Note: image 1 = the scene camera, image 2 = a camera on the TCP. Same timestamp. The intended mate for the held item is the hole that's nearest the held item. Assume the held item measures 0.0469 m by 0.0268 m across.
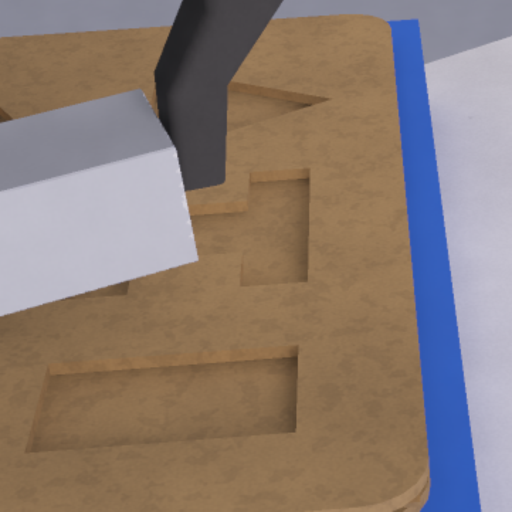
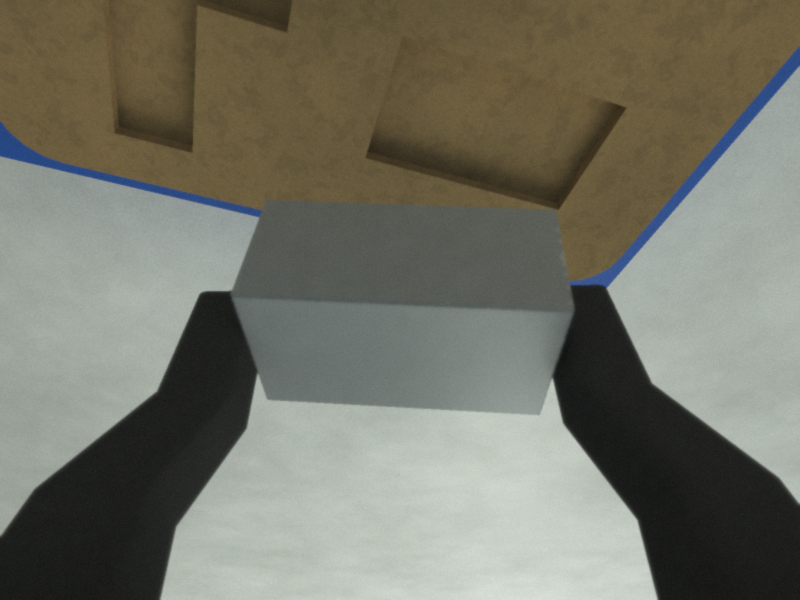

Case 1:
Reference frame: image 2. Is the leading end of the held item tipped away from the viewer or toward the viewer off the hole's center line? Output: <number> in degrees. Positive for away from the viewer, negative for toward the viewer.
1
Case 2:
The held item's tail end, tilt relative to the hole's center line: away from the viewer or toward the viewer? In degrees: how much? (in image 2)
1 degree toward
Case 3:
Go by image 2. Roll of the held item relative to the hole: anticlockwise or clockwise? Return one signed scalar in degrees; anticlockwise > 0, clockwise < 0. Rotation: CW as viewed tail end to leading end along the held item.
18
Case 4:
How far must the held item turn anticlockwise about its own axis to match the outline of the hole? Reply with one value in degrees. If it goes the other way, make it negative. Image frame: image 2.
-18
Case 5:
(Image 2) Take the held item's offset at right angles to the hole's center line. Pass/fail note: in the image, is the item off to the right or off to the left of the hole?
Off to the left
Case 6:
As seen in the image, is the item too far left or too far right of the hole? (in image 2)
Too far left
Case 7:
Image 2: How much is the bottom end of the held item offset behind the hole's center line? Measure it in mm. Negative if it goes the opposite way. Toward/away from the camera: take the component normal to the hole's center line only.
2.0
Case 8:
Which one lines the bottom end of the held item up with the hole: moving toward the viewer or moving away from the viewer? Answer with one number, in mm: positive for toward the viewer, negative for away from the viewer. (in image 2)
2.0
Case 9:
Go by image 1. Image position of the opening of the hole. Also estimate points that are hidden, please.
(167, 396)
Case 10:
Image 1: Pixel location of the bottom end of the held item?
(47, 263)
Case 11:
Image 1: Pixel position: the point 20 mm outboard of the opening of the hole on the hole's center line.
(153, 305)
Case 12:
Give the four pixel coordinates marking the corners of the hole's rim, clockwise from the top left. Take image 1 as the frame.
(48, 363), (298, 344), (295, 432), (24, 453)
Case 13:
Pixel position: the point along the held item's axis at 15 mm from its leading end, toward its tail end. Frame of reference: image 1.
(28, 187)
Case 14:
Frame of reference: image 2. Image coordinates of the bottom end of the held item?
(409, 263)
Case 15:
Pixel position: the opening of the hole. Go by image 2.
(490, 133)
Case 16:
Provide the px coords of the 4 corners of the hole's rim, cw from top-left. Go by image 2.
(402, 35), (627, 107), (558, 209), (365, 158)
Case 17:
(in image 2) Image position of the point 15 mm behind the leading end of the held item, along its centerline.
(403, 327)
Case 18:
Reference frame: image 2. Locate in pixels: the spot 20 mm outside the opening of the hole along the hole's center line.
(499, 191)
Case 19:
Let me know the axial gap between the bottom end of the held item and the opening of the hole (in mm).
35.5
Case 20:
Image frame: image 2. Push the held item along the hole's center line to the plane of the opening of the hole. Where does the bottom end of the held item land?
(410, 149)
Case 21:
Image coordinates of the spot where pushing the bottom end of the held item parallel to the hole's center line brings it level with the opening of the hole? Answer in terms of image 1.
(78, 432)
